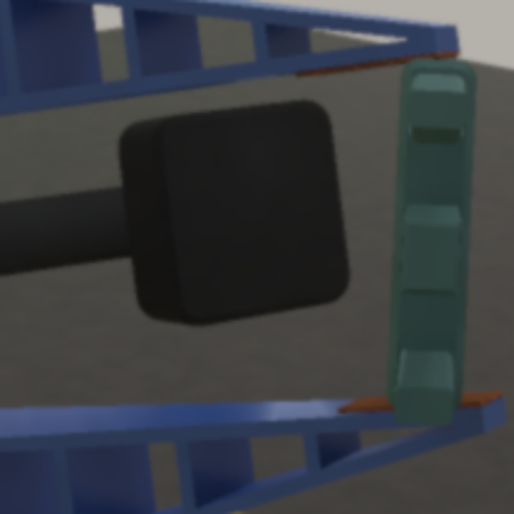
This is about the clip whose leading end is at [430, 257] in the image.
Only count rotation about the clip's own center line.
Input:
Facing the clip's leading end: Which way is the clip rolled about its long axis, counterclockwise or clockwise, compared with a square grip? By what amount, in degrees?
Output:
Clockwise, 10°
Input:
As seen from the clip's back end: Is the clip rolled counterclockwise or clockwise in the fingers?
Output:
Counterclockwise
